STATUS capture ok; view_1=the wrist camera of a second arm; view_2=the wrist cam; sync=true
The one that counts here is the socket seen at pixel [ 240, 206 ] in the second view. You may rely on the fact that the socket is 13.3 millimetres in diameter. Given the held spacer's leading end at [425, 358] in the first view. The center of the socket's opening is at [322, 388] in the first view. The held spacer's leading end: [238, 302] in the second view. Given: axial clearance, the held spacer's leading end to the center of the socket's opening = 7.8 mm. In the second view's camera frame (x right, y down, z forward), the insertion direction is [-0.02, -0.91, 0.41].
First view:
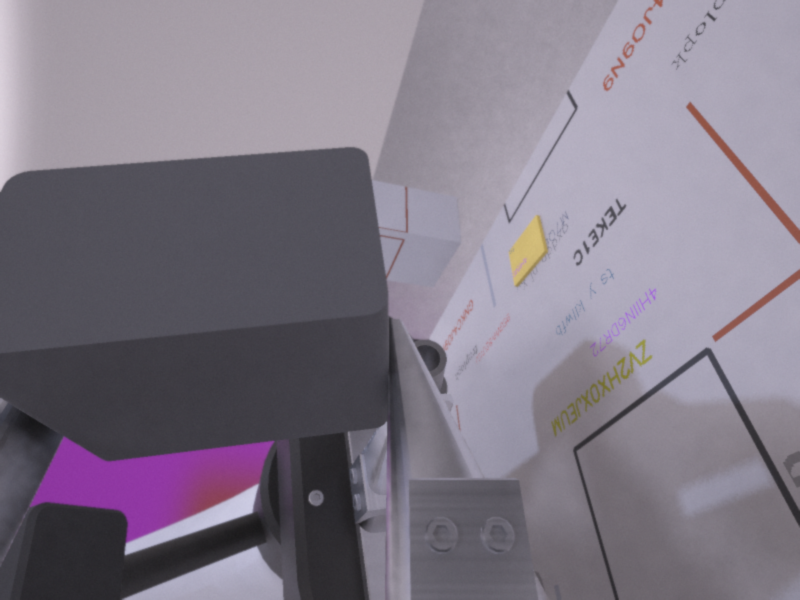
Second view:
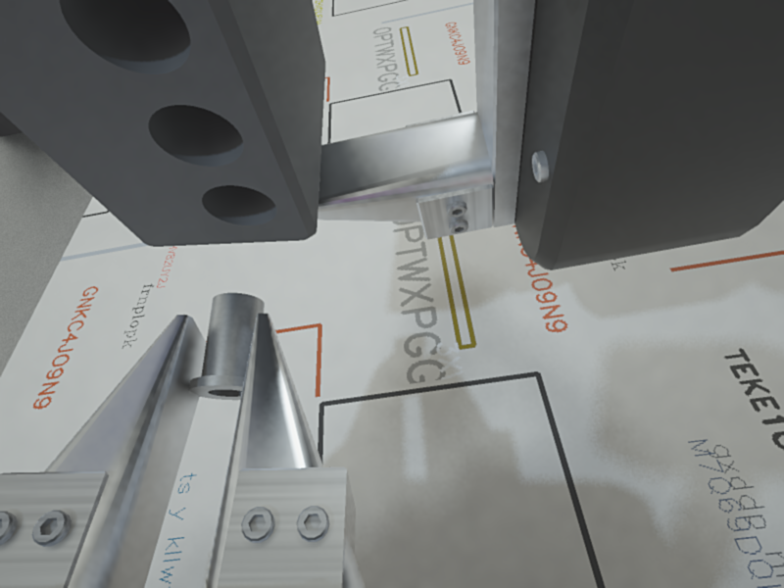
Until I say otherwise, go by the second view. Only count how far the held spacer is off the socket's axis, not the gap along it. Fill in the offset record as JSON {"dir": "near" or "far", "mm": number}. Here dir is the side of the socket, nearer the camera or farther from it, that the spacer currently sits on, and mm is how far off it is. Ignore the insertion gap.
{"dir": "far", "mm": 28.4}
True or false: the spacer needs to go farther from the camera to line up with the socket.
False
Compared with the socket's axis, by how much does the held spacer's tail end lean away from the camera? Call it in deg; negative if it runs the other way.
0
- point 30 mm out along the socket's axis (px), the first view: [334, 431]
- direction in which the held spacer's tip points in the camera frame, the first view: [0.01, -0.58, -0.82]
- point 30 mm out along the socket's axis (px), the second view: [218, 366]
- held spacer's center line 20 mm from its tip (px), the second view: [228, 389]
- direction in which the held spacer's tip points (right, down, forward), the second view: [-0.02, -0.91, 0.41]
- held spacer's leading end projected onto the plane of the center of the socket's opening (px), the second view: [242, 271]
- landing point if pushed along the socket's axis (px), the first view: [427, 344]
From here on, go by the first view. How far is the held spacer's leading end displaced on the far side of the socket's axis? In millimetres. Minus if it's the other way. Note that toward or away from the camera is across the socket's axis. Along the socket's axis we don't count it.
10.6
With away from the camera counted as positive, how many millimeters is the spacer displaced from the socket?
10.6 mm
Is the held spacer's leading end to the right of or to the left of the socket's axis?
right
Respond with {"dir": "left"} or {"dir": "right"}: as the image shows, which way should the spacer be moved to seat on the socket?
{"dir": "left"}
